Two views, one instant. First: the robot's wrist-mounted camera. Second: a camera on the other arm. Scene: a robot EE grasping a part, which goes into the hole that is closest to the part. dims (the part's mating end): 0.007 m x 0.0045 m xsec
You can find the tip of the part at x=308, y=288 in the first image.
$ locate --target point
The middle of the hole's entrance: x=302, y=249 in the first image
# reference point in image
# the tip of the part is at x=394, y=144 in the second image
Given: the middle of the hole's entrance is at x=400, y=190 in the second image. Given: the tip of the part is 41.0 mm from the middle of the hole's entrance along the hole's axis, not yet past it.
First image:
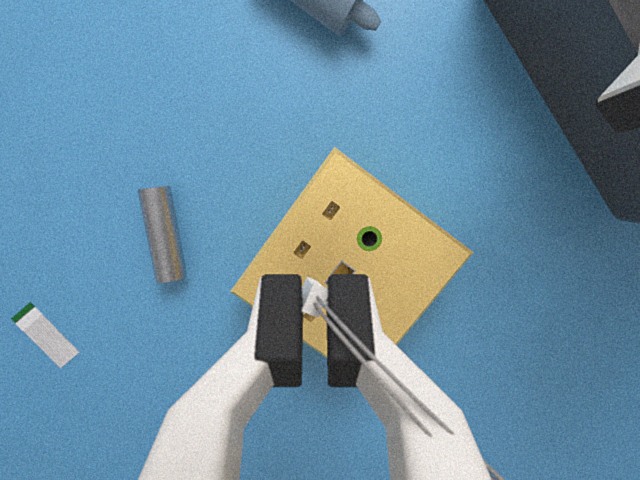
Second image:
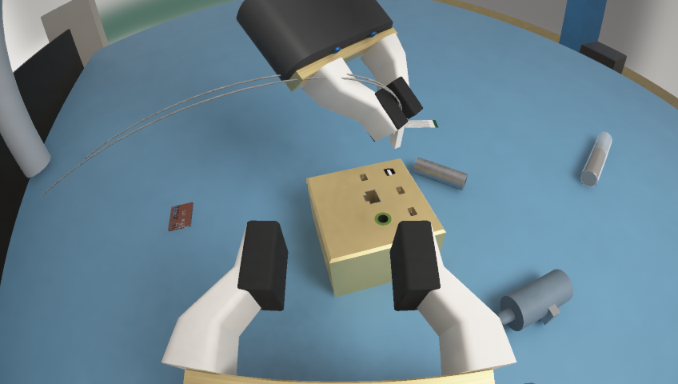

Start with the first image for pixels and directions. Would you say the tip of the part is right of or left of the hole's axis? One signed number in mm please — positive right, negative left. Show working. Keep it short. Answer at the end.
Tip at x=308, y=288, hole at x=302, y=249
Gap along the axis ≈ 41.0 mm
Pushed straight in, it lands at x=310, y=260
Its miss has a component of 8.7 px right
Scale that way ≈ 2.23 px/mm
Offset = 8.7 / 2.23 = 3.9 mm
Final answer: 3.9
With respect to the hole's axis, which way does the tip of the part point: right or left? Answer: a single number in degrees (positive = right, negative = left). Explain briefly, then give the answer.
Tip at x=308, y=288
20 mm back along its center line: x=314, y=297
If it were straight, that would be at x=307, y=309
The difference has a component of 7.4 px right
At about 3.44 px/mm, that's 7.4 / 3.44 = 2.2 mm
Its back end leans asin(2.2 / 20) = 6° that way, so its tip points left
Final answer: -6
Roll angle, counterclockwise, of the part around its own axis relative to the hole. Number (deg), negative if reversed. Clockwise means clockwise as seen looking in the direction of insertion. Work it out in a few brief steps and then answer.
Across its tip, its midline runs from x=304, y=297 to x=312, y=279
Matched to the hole, that would run from x=302, y=296 to x=314, y=280
So it's rolled about 12° counterclockwise
Final answer: 12
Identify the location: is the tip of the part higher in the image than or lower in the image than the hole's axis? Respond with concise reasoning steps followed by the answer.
Tip at x=308, y=288, hole at x=302, y=249
Gap along the axis ≈ 41.0 mm
Pushed straight in, it lands at x=310, y=260
Its miss has a component of 10.5 px down in the image
Scale that way ≈ 2.18 px/mm
Offset = 10.5 / 2.18 = 4.8 mm
Final answer: lower
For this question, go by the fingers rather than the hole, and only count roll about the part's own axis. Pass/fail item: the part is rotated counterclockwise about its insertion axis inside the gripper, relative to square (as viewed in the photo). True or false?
False
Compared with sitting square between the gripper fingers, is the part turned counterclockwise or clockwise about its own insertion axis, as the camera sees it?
Clockwise
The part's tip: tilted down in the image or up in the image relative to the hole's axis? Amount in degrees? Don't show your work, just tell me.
10° down
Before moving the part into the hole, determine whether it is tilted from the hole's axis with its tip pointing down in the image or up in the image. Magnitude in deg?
10° down
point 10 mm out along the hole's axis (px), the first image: x=301, y=254
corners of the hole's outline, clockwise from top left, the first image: x=302, y=239, x=311, y=246, x=301, y=259, x=292, y=253
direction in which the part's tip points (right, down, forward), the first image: [-0.10, -0.01, 0.99]
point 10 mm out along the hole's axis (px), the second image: x=401, y=180
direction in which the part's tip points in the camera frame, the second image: [0.00, 0.57, 0.82]
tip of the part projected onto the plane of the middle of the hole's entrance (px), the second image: x=391, y=190
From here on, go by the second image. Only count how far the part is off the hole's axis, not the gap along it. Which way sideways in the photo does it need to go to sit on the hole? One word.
right
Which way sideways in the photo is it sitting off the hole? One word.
left
